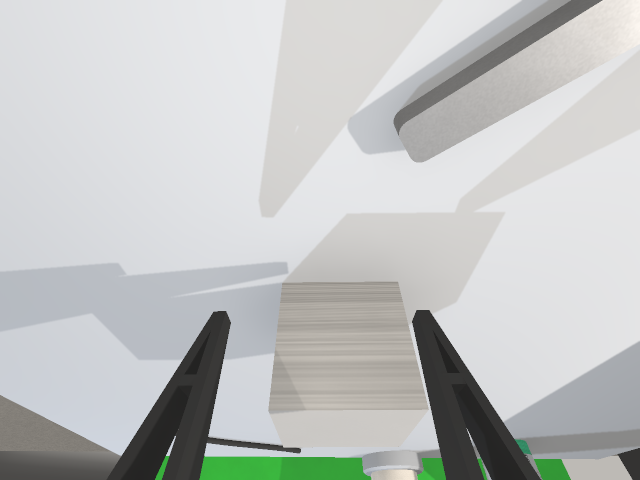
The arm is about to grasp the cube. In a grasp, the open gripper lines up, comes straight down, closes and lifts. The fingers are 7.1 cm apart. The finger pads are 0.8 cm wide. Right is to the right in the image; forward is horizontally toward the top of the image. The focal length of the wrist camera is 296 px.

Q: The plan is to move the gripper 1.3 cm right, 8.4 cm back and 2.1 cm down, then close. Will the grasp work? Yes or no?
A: Yes

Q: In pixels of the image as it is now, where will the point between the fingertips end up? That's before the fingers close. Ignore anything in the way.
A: [341, 359]

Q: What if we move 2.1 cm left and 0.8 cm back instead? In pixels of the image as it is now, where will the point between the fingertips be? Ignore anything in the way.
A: [268, 327]

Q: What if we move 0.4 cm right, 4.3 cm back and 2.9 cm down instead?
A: [327, 312]
